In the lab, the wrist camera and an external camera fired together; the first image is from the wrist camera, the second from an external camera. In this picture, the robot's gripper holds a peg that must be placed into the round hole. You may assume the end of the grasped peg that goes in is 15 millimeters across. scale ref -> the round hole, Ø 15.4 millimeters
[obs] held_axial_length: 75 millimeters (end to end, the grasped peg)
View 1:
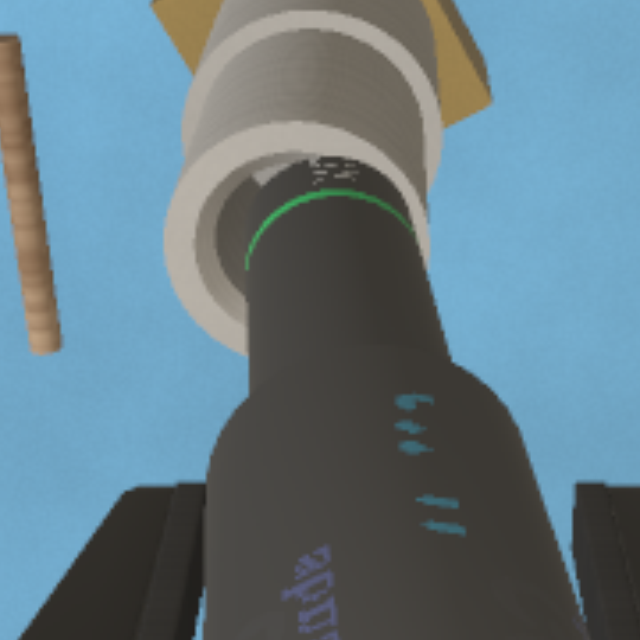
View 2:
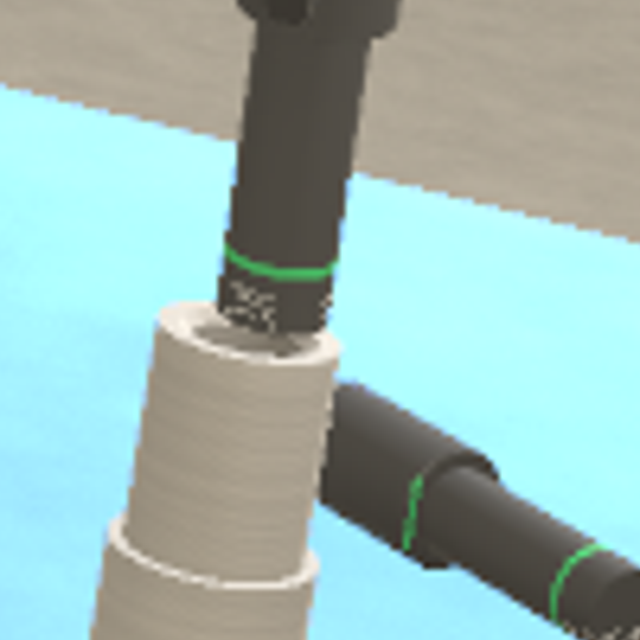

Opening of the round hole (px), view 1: (296, 248)
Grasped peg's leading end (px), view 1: (328, 235)
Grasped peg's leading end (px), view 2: (271, 312)
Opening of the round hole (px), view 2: (249, 331)
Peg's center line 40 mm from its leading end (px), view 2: (313, 30)
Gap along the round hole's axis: 4.3 mm
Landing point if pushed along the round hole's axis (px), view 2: (266, 343)
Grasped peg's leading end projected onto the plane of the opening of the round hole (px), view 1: (330, 217)

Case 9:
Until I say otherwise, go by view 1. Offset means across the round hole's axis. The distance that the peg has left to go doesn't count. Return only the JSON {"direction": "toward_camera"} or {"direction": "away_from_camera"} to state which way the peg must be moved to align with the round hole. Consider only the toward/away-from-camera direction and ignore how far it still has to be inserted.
{"direction": "away_from_camera"}

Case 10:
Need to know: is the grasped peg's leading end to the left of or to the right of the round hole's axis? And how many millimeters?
Right, 2.7 mm

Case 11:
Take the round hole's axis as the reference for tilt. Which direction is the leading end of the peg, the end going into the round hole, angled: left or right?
left

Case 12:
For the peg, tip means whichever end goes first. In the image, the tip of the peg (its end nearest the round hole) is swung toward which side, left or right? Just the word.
left
